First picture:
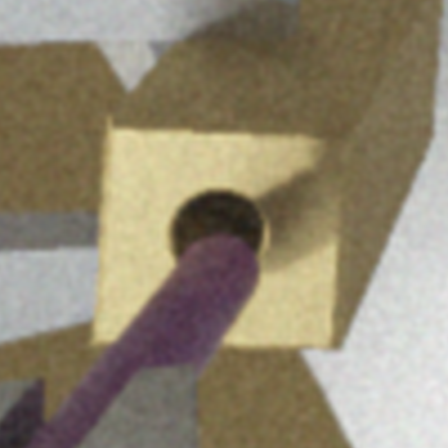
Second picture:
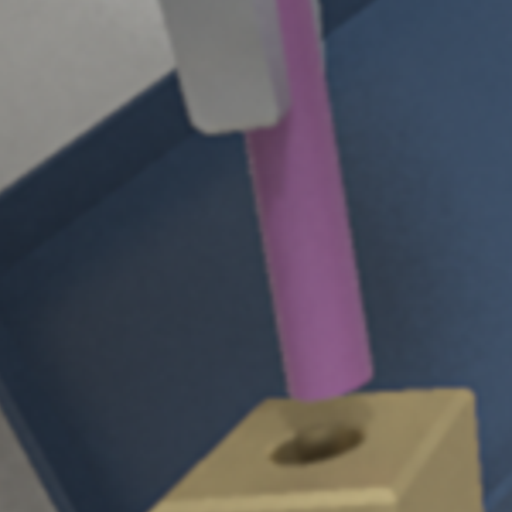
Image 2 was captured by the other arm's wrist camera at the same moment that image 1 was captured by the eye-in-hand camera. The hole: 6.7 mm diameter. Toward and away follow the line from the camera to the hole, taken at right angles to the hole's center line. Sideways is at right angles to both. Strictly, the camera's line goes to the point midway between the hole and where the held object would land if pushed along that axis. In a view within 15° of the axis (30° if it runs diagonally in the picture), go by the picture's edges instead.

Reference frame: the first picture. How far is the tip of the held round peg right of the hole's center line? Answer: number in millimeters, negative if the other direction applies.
1.3
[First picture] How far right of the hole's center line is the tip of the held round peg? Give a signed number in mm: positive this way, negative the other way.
1.3
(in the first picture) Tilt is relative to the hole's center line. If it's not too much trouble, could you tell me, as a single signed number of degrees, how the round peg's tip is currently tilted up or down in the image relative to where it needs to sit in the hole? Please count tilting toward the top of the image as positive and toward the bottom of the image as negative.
-3.5°
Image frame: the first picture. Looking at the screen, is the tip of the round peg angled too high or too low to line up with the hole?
Too low
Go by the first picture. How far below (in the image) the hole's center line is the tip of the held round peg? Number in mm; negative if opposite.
1.0
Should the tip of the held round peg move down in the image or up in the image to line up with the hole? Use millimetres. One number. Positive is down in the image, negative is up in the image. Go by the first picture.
-1.0
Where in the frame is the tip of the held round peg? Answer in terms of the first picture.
(218, 276)
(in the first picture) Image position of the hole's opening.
(217, 235)
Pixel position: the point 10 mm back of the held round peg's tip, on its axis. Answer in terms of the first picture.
(169, 341)
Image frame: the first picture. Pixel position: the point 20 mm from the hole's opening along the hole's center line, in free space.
(123, 383)
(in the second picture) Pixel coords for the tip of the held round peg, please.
(331, 382)
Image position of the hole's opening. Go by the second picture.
(317, 443)
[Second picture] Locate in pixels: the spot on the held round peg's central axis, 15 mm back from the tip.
(300, 199)
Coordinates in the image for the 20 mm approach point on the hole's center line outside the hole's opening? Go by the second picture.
(294, 193)
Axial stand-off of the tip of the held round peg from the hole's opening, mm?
4.3 mm
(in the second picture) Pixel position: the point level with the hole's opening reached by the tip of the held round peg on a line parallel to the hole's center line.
(336, 434)
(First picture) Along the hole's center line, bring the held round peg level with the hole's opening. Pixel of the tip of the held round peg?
(235, 247)
